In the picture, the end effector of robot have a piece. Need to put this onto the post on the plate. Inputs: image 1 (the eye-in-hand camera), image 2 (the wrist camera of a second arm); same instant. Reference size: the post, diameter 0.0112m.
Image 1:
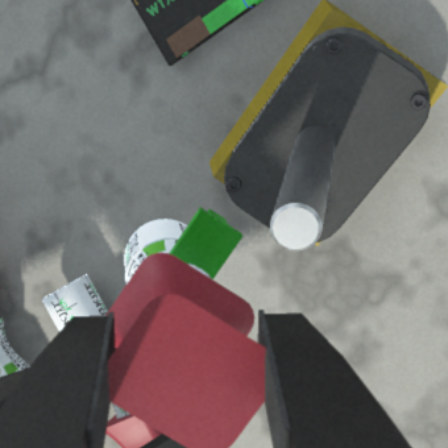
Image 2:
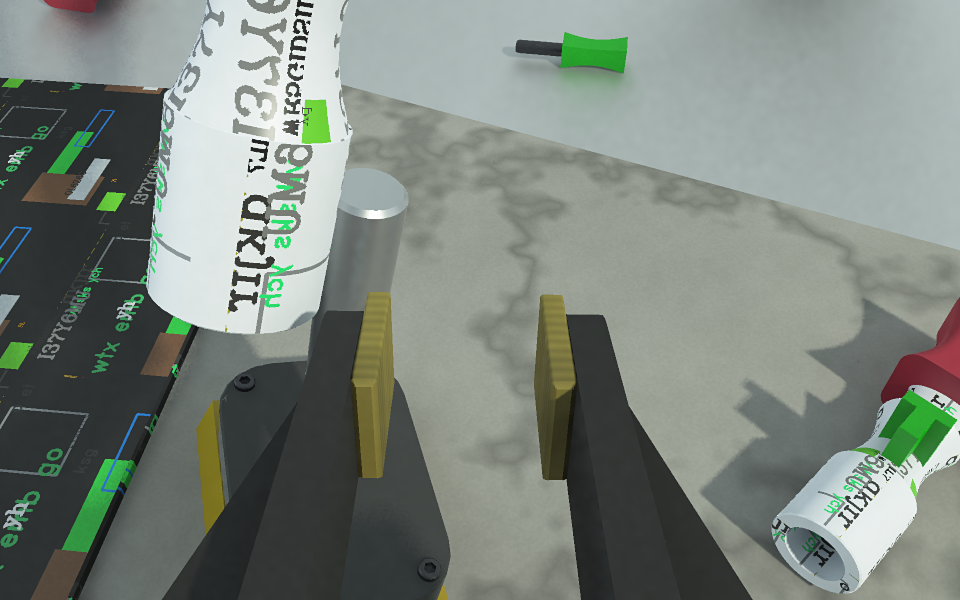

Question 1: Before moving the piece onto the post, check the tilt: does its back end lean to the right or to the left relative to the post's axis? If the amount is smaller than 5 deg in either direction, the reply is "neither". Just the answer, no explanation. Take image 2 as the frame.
neither

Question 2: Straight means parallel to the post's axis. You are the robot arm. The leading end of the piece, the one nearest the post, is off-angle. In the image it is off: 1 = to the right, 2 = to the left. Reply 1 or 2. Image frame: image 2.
2

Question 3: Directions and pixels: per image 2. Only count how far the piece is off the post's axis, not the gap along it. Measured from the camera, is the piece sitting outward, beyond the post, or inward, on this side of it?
Inward

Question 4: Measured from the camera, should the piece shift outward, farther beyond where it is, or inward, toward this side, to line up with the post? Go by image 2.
Outward

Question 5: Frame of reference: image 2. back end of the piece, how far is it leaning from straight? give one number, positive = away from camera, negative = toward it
+17°

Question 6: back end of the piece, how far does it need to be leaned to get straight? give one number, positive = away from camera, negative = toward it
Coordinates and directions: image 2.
-17°
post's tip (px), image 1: [295, 228]
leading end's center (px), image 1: [164, 257]
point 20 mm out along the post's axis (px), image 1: [287, 263]
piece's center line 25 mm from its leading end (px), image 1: [170, 286]
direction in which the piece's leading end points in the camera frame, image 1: [0.06, -0.28, 0.96]
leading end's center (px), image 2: [235, 293]
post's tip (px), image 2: [369, 188]
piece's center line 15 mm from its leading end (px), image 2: [254, 162]
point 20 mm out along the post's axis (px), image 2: [390, 54]
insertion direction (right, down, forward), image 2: [-0.21, 0.72, 0.66]
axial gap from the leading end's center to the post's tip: 2.7 mm
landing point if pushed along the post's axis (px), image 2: [235, 310]
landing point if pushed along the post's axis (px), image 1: [166, 253]

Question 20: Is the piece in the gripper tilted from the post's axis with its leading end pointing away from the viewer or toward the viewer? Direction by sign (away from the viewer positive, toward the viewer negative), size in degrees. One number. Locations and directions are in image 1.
13

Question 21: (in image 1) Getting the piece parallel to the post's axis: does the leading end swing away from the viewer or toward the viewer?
toward

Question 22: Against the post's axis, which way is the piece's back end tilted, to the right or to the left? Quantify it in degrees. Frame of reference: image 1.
11 deg right
